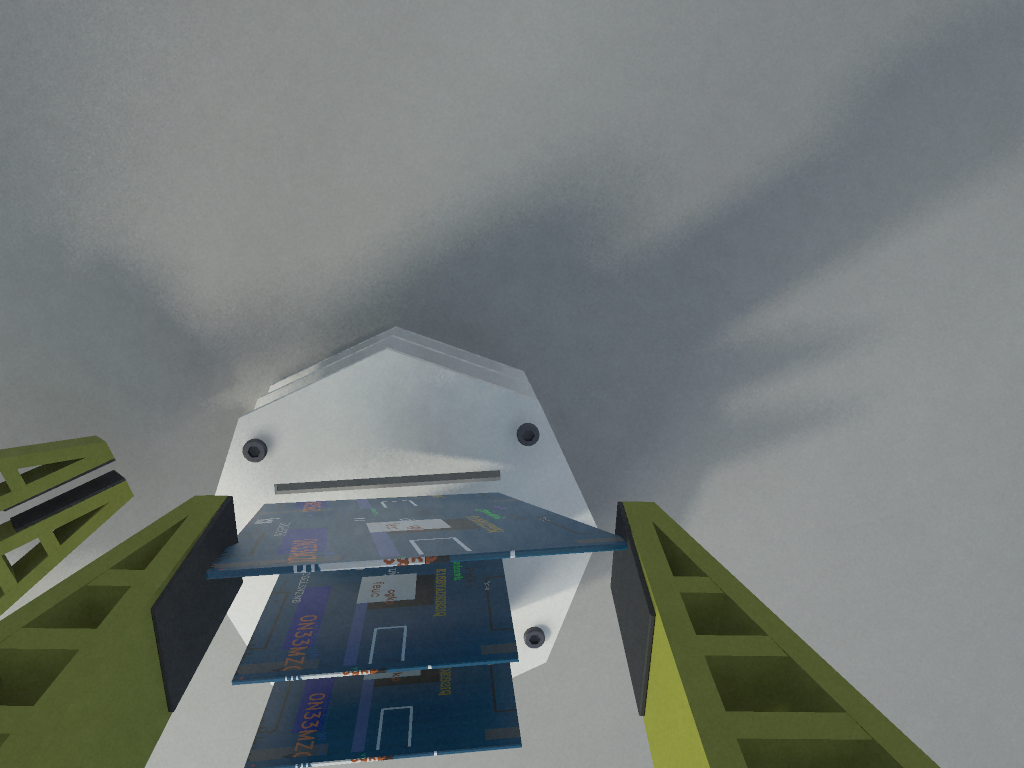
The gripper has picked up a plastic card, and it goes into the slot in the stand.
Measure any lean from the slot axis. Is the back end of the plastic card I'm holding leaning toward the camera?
Yes.
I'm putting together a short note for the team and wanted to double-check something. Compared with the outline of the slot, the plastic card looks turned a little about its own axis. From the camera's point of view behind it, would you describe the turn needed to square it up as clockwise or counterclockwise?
Counterclockwise
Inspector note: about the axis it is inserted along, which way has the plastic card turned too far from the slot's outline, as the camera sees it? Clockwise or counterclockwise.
clockwise
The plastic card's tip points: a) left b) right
a
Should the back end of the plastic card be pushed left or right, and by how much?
Left, 5°
